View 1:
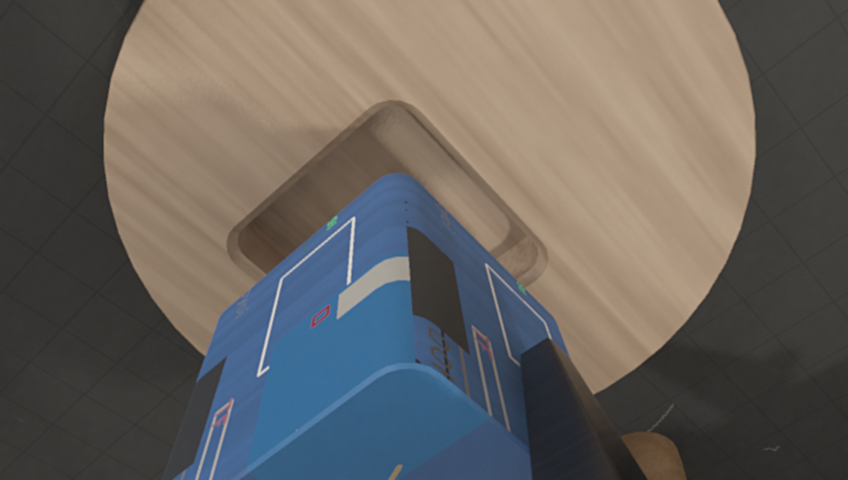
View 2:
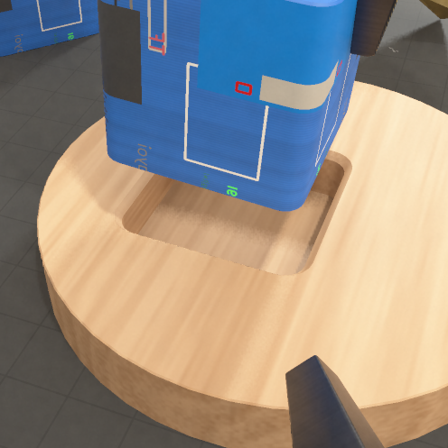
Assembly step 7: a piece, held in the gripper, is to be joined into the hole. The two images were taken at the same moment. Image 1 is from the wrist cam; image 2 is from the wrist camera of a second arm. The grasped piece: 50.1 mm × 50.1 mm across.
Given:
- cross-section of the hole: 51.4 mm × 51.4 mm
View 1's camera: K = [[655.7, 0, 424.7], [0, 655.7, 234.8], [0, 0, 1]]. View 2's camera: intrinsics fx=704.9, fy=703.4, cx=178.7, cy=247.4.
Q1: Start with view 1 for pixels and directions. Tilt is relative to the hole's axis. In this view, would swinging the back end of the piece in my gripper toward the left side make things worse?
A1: No

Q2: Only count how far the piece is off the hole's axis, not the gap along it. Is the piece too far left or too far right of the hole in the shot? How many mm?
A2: Right, 1.5 mm

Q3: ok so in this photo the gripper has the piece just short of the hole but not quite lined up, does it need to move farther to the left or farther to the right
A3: farther to the left

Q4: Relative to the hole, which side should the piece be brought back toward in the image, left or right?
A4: Left

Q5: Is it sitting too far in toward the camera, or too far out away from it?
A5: Too far out away from it

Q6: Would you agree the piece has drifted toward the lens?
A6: No

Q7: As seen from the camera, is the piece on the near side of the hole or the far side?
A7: far
